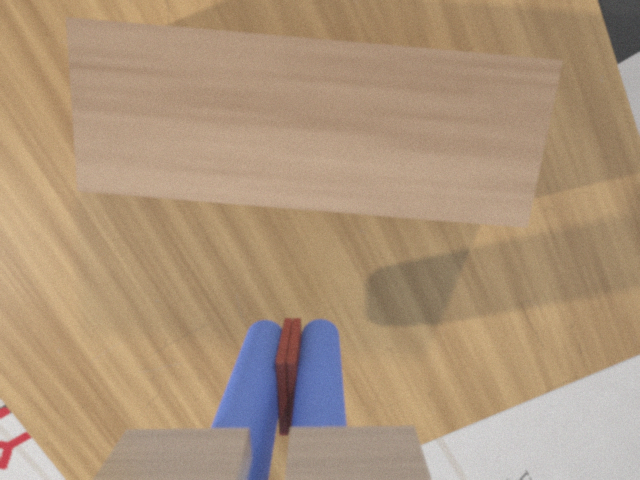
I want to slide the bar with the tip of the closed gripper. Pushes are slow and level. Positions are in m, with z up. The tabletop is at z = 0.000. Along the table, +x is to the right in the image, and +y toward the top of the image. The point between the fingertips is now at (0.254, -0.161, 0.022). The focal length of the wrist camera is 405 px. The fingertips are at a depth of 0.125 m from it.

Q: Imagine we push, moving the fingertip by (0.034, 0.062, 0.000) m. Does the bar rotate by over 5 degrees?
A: Yes.
